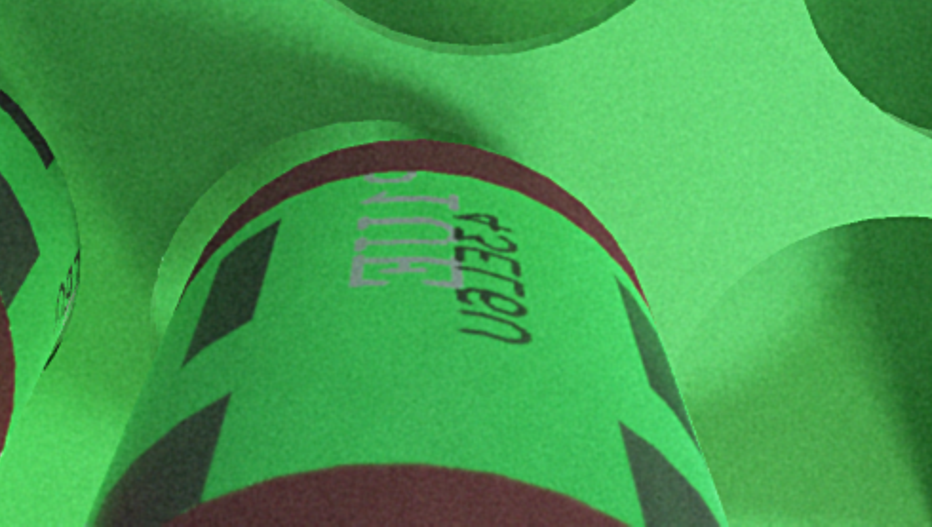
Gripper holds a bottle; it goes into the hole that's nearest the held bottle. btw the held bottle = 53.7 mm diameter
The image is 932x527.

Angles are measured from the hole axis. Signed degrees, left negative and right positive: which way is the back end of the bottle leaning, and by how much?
-2°
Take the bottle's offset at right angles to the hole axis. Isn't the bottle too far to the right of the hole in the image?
Yes
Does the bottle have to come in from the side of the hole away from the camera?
No
